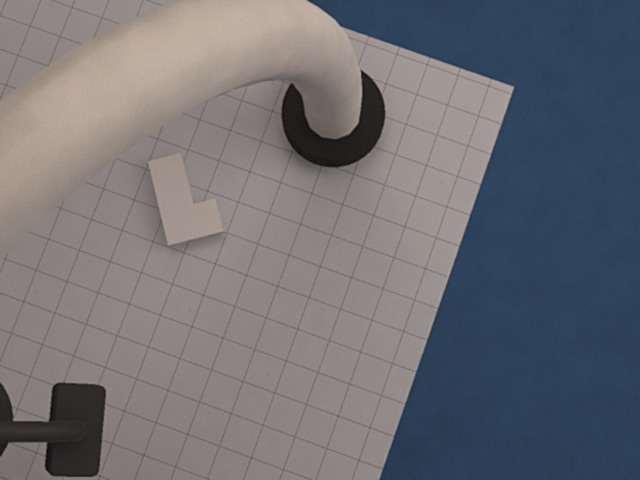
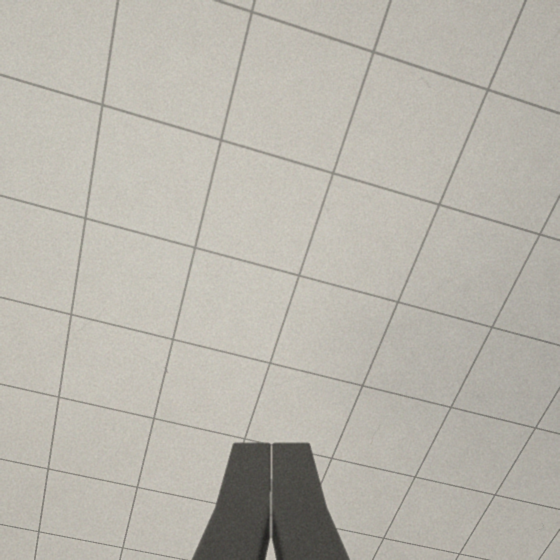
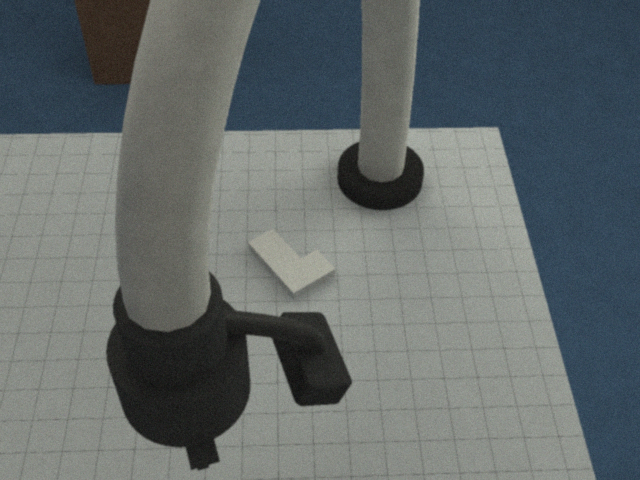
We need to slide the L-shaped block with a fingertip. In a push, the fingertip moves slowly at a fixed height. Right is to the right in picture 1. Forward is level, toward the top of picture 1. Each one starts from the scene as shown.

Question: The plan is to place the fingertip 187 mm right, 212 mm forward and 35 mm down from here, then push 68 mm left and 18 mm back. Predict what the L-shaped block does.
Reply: It slides, and turns counterclockwise by about 35° (seen from above).

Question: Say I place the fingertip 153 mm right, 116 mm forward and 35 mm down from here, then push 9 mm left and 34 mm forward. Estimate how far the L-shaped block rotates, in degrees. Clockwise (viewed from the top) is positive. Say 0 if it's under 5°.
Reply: 0

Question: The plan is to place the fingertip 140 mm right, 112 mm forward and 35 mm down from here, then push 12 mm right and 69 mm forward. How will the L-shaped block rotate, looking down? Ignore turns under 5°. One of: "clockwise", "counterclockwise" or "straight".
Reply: counterclockwise

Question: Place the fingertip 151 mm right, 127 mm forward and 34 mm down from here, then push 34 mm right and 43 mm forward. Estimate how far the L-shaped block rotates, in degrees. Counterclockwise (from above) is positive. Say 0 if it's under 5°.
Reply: 27
